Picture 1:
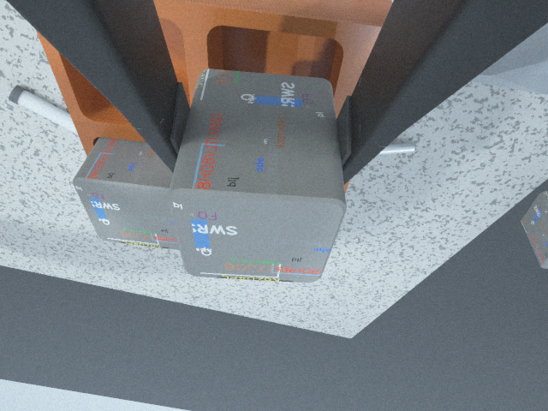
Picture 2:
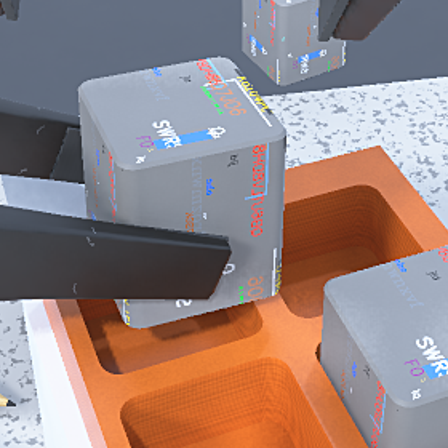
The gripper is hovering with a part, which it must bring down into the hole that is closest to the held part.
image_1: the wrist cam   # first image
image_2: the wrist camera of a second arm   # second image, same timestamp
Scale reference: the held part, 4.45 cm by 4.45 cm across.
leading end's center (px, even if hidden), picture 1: (263, 125)
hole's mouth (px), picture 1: (271, 94)
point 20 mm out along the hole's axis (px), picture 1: (265, 126)
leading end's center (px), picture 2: (181, 263)
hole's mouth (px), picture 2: (162, 295)
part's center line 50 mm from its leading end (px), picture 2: (179, 113)
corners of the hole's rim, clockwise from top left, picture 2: (62, 262), (210, 223), (269, 331), (105, 379)
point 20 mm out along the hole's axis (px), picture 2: (158, 244)
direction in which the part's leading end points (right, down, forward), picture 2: [0.00, 0.86, 0.51]
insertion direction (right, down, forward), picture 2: [0.02, 0.81, 0.58]
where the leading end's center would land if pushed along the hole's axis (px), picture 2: (183, 293)
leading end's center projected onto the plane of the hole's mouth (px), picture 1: (266, 106)

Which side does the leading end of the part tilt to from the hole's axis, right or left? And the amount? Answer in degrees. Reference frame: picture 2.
left, 1 deg

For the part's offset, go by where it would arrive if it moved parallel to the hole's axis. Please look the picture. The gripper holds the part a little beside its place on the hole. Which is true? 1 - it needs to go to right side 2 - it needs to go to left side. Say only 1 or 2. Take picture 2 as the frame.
2

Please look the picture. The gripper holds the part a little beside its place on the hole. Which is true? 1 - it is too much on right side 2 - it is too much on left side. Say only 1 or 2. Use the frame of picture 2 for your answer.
1

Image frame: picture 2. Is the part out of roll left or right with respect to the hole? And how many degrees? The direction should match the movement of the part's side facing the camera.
0 deg

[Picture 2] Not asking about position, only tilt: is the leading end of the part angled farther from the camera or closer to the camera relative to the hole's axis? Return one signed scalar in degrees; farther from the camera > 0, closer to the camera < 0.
-5

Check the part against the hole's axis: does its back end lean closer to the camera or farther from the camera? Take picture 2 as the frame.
farther

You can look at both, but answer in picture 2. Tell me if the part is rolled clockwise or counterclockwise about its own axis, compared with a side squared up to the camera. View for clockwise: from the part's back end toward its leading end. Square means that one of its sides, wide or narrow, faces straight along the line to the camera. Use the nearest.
counterclockwise

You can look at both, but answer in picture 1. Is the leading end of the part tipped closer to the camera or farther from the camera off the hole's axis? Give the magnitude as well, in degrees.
closer, 2 deg

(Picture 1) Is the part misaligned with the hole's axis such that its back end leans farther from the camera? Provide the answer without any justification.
yes
